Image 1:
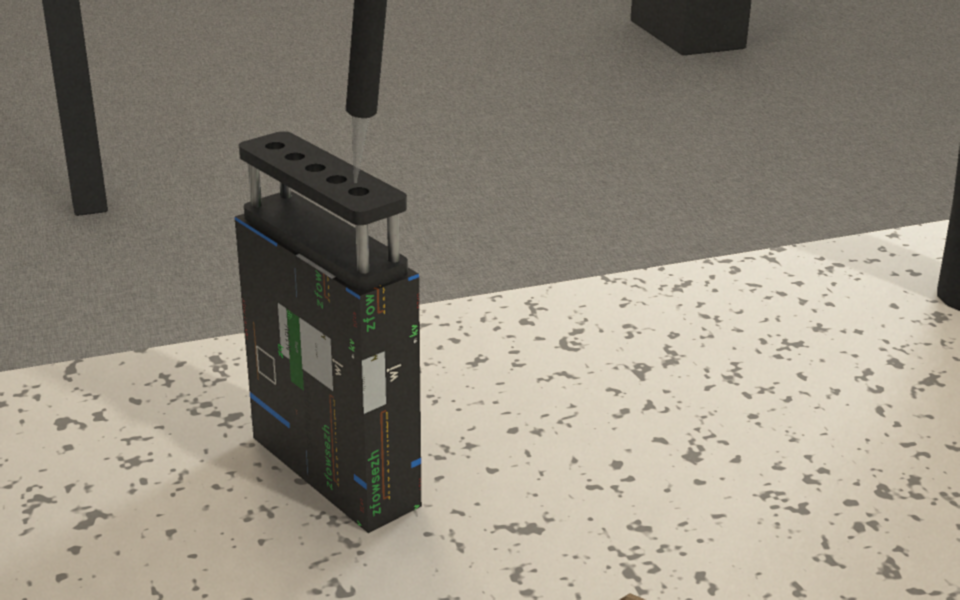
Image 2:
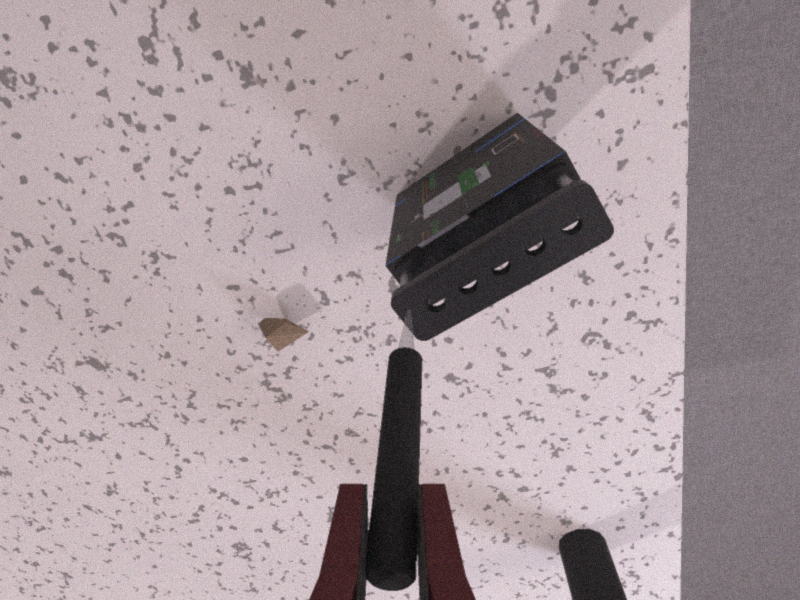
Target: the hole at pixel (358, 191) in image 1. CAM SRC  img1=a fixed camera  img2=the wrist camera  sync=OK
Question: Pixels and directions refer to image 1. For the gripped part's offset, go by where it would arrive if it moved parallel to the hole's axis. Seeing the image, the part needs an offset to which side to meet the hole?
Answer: The right
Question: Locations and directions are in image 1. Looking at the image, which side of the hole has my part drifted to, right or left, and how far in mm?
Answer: Left, 1.2 mm
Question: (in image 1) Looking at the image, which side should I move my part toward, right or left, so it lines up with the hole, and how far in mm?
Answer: Right, 1.2 mm
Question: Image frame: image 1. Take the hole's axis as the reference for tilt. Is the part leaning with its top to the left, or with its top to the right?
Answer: Top to the right
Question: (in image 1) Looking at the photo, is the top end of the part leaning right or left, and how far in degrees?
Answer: Right, 6°
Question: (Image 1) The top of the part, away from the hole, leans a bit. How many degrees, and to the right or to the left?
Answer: 6° to the right
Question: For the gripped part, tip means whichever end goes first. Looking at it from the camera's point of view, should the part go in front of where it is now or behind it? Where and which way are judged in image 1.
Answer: behind
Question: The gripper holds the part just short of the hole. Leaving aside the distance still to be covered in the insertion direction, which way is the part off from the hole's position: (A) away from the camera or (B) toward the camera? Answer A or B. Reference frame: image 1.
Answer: B
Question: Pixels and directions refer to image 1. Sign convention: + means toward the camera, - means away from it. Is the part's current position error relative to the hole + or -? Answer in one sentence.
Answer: The error is +.
